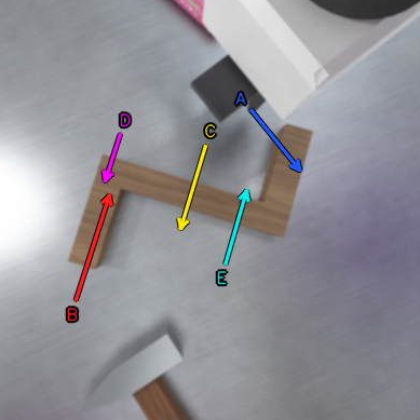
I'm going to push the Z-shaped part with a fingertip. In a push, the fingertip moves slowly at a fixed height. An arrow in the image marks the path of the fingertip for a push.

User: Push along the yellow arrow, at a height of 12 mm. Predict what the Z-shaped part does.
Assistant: It slides along with almost no turn.
